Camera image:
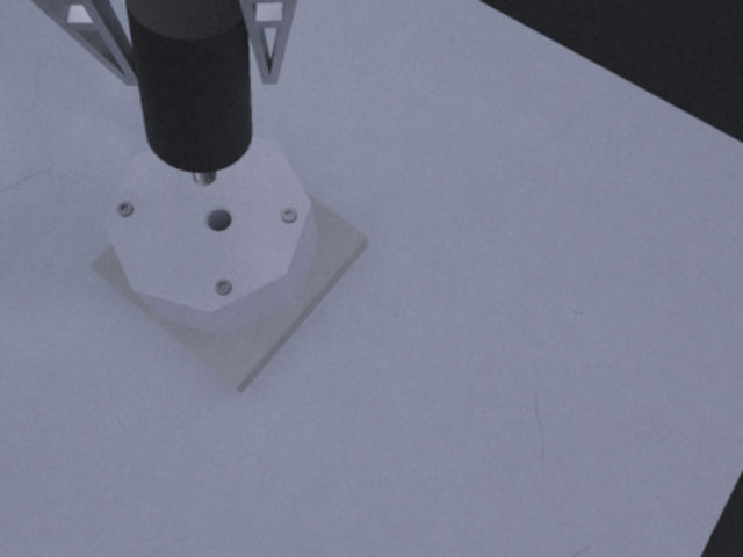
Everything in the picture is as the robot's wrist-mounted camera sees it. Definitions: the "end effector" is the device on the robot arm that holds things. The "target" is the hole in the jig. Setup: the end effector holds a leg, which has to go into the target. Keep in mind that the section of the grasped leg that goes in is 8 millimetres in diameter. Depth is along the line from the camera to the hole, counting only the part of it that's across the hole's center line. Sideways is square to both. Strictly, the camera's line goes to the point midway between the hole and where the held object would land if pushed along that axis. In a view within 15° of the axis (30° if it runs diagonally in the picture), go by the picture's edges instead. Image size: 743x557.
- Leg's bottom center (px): [204, 176]
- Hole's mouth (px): [218, 219]
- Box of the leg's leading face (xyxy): [192, 166, 216, 185]
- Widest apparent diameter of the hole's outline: 24 px
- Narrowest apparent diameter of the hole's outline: 21 px
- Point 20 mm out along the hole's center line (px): [204, 193]
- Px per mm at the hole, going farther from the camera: 2.6
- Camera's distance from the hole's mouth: 23.1 cm
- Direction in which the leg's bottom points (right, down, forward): [-0.18, 0.43, 0.88]
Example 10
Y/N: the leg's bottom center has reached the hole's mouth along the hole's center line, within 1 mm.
No
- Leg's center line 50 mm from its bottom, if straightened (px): [156, 82]
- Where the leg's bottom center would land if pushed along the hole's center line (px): [215, 197]
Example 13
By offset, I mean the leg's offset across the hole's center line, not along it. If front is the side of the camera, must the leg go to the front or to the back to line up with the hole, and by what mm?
To the front, 8.5 mm.
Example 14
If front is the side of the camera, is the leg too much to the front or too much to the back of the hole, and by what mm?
Too much to the back, 8.5 mm.
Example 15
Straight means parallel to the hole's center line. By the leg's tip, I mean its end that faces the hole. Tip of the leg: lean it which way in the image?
Right
